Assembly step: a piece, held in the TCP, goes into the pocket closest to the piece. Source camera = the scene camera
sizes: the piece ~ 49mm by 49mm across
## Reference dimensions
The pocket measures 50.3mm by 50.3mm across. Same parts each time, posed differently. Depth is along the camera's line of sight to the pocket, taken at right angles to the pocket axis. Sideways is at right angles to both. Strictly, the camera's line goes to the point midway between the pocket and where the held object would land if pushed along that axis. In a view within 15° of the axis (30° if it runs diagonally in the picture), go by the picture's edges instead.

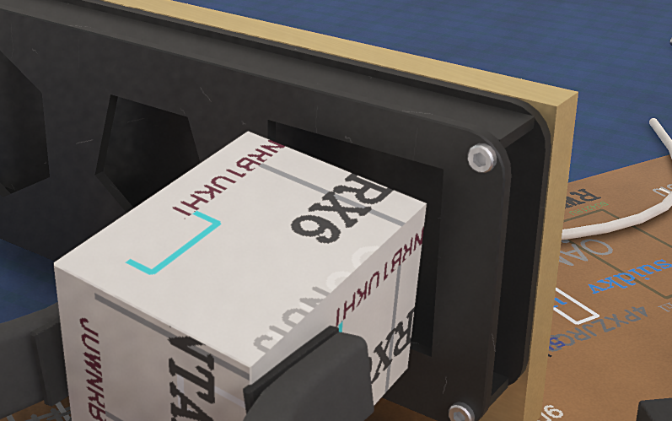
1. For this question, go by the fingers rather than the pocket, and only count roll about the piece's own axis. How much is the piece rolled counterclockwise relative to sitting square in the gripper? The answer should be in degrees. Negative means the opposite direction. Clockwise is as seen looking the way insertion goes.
-16.0
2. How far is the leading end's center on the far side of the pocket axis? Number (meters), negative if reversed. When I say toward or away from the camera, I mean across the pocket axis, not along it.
0.0000
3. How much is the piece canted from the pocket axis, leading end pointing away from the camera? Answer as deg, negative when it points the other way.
-4.0
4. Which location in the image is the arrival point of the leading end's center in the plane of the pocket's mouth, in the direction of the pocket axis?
(348, 237)

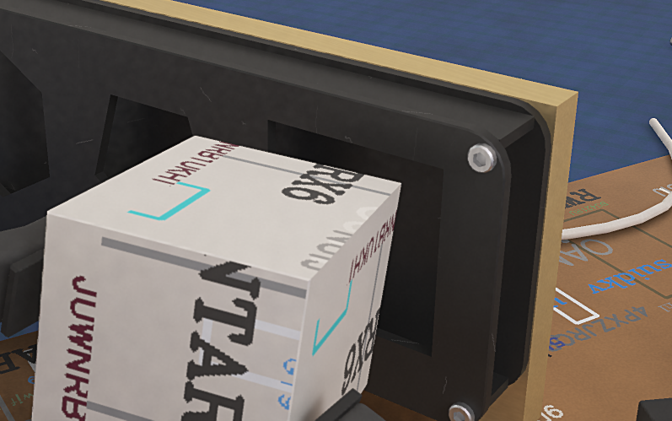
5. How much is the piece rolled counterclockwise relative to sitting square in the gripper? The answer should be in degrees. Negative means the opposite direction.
16.4
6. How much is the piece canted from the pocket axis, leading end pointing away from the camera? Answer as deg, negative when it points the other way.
18.8
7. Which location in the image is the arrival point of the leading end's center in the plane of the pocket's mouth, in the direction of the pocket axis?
(342, 220)
